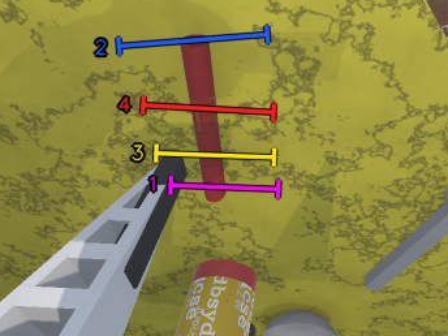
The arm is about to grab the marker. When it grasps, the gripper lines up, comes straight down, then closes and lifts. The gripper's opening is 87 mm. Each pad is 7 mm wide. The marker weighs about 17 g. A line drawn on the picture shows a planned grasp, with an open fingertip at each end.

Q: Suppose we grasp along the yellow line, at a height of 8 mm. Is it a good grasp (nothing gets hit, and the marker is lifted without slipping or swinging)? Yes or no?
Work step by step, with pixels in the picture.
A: Open fingertips: [156, 153] and [274, 157]
Way in: clear.
The fingers overlap it by 8 mm from their tips.
Width at the pads: 15 mm
Once gripped, the pads press on it about 5° from head-on.
Weight: about 17 g
Center of mass: [206, 129], 27 mm horizontally from the middle of where it's gripped
The pads can hold that.
Answer: Yes
